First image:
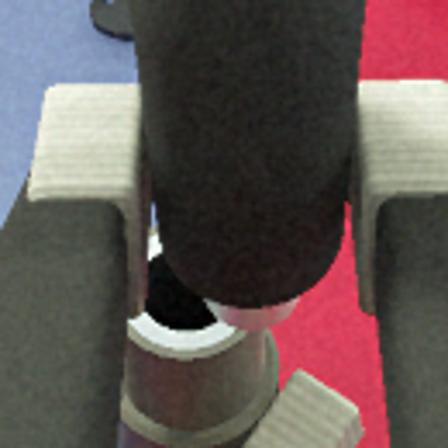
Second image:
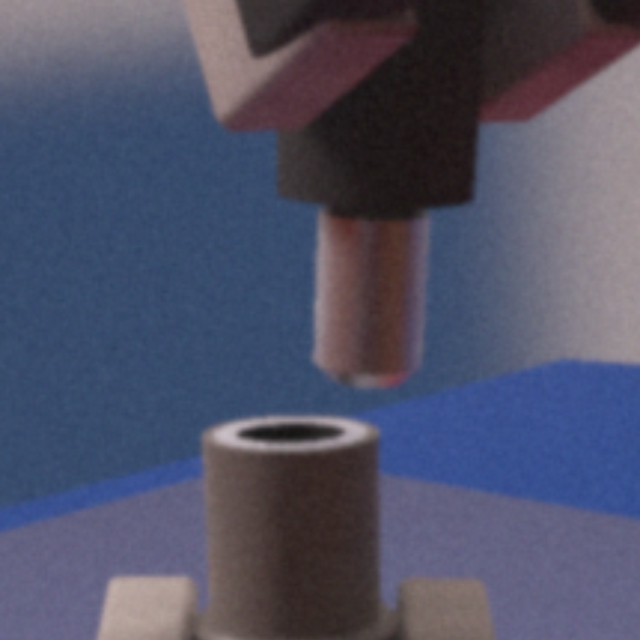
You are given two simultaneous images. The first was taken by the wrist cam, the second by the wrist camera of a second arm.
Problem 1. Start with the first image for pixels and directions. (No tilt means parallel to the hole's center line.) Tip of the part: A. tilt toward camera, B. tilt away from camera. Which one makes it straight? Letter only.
A
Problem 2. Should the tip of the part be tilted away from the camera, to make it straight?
No
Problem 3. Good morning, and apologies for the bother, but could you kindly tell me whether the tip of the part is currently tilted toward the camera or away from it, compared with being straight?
Away
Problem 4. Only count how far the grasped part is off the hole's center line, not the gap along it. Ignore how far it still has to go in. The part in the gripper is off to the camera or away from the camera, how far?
To the camera, 3 mm.
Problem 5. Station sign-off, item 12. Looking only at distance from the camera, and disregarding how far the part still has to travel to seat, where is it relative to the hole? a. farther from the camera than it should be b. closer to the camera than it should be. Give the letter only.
b
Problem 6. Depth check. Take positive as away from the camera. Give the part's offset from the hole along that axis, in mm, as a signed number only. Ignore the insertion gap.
-3
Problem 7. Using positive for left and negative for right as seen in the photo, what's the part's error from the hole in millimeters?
-6 mm
